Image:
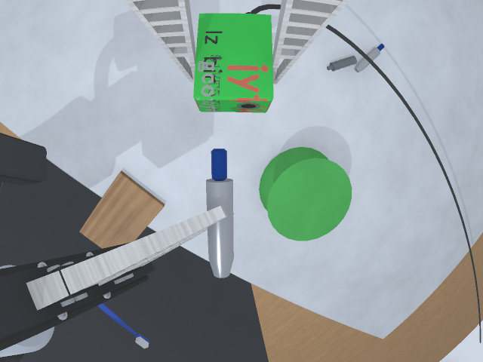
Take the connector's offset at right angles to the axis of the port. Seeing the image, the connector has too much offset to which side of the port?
The left
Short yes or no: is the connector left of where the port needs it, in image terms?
Yes
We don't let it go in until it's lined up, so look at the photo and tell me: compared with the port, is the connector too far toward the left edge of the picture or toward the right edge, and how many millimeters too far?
Toward the left edge, 11 mm
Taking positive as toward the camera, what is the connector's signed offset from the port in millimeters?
+12 mm
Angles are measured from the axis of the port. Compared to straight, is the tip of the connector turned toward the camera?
Yes
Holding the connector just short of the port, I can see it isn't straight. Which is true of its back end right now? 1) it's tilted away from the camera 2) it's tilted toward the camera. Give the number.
1
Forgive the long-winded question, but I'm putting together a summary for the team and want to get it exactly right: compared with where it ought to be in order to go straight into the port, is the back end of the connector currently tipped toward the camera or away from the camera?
Away
